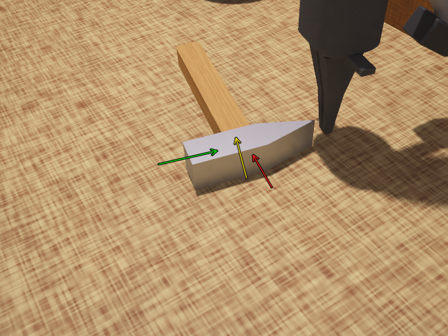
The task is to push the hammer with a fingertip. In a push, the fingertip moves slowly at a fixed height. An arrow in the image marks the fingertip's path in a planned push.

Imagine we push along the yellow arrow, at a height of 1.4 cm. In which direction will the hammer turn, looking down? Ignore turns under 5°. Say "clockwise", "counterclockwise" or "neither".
neither

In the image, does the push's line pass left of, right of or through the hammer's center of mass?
Through it

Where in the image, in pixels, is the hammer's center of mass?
[237, 146]

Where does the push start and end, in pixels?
From [246, 178] to [236, 137]
